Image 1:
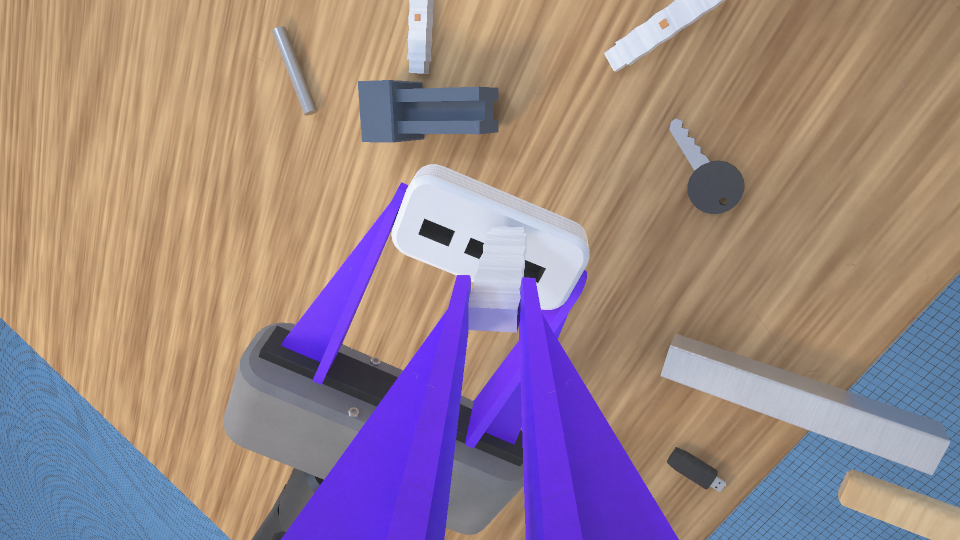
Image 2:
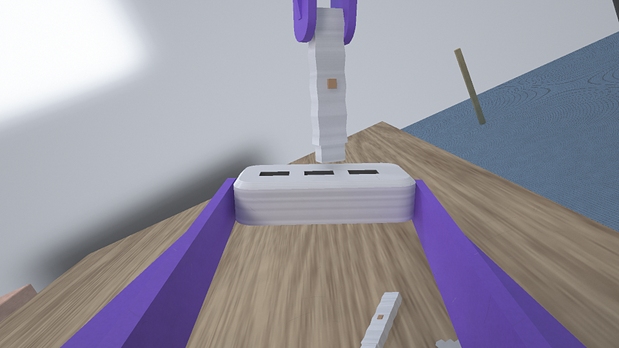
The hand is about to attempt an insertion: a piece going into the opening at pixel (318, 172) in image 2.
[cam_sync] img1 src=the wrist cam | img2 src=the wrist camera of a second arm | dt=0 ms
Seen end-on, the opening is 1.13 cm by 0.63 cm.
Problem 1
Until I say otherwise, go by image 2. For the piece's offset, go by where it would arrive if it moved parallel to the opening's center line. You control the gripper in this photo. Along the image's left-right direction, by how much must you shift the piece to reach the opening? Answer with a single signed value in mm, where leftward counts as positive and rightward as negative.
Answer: +4.7 mm
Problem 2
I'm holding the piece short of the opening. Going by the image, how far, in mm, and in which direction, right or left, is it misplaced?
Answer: 4.7 mm, right
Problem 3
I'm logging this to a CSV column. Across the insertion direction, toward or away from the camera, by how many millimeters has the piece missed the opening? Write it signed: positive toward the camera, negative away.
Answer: -11.1
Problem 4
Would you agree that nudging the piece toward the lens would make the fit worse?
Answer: No
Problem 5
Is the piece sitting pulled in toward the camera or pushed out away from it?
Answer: Pushed out away from the camera, 11.1 mm.
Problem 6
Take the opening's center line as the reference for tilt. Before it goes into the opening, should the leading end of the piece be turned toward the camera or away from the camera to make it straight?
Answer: away
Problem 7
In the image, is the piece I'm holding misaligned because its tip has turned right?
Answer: Yes
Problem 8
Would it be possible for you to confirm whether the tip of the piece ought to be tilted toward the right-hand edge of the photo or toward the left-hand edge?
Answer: It ought to be tilted toward the left-hand edge.
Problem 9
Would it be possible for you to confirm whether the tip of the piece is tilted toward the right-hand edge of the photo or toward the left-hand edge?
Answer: It is tilted toward the right-hand edge.
